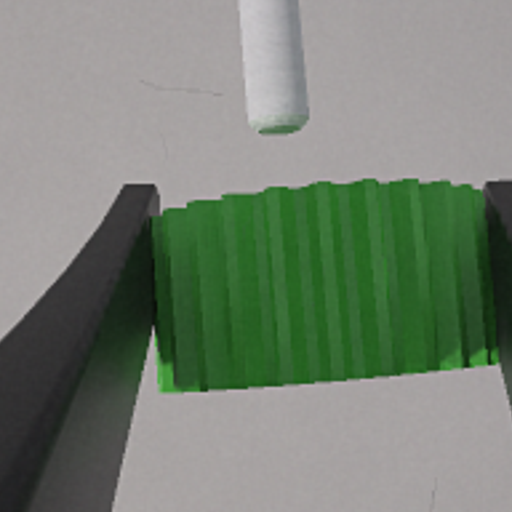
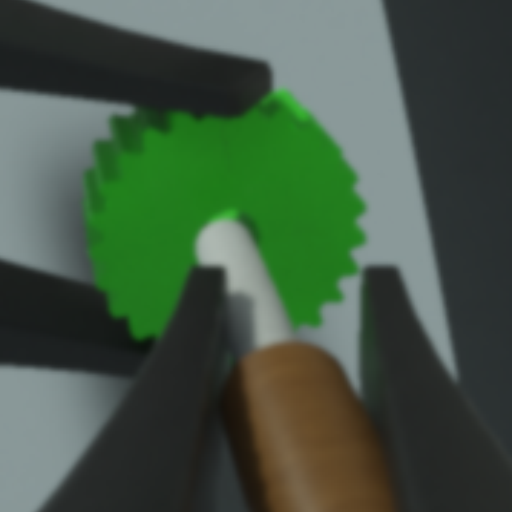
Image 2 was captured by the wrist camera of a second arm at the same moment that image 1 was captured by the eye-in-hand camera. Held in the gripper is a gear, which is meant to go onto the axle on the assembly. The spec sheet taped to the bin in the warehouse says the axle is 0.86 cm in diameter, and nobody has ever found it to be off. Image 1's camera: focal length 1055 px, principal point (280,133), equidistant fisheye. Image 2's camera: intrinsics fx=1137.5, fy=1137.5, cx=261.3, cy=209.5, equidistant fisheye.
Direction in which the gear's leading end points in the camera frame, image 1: [-0.08, -0.97, 0.23]
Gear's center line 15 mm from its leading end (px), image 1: (325,319)
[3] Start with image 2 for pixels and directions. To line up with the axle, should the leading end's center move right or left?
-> Left
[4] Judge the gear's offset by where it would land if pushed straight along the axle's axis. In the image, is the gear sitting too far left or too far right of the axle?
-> Right
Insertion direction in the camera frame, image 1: [-0.08, -0.97, 0.22]
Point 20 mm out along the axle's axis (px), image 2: (206,199)
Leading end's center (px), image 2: (230,238)
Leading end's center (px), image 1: (315,212)
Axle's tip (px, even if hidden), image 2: (223,243)
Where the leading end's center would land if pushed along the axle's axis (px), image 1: (308,132)
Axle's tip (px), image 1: (279,130)
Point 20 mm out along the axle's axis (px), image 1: (292,274)
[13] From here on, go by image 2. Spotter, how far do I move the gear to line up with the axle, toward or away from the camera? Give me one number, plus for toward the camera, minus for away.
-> +5 mm
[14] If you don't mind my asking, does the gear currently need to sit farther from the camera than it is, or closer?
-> closer
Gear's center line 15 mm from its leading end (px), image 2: (216,207)
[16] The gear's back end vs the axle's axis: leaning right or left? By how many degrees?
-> 1° left
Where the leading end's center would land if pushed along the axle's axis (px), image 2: (242,265)
